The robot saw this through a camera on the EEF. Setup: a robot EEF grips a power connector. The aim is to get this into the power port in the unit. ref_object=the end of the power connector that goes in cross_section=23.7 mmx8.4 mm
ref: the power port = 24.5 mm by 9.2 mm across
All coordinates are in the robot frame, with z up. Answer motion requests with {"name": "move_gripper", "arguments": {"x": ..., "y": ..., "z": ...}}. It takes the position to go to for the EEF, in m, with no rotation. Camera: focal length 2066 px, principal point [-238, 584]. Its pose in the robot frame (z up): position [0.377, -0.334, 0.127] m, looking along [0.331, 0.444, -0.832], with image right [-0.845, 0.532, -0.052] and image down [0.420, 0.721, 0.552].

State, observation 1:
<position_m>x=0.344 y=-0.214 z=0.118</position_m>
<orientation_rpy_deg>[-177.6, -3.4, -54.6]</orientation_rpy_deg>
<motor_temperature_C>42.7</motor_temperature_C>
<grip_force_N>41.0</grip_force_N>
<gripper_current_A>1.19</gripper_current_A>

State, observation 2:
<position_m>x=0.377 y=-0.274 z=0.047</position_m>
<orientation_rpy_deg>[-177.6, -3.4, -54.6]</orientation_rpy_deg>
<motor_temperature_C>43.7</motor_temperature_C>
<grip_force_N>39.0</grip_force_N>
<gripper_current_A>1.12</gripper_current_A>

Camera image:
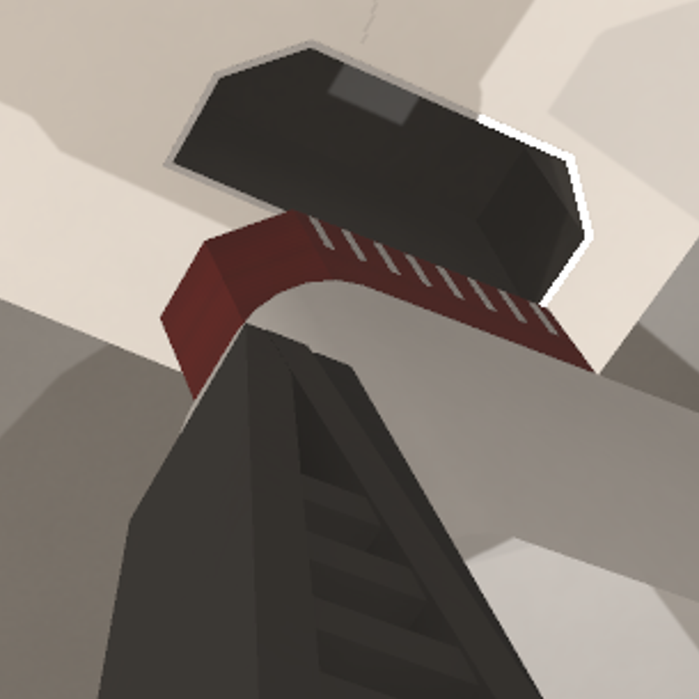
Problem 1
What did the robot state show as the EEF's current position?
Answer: x=0.377 y=-0.274 z=0.047
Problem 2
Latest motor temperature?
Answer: 43.7 C
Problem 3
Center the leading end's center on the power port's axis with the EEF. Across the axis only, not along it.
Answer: {"name": "move_gripper", "arguments": {"x": 0.373, "y": -0.277, "z": 0.047}}
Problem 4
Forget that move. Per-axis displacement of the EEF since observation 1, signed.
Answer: x=0.033 y=-0.060 z=-0.071
